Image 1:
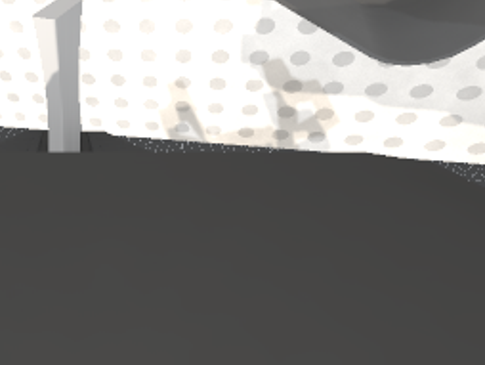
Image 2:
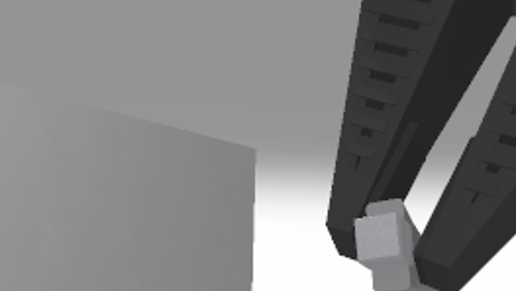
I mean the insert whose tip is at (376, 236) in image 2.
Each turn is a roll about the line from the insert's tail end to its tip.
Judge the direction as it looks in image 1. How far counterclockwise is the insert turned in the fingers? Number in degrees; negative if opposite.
-27.5
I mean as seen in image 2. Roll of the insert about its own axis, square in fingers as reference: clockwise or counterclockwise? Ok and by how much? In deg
Counterclockwise, 27.5 degrees
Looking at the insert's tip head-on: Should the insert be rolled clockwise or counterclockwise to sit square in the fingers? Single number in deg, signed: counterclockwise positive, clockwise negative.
-27.5
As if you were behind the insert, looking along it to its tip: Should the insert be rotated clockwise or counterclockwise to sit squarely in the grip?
Counterclockwise
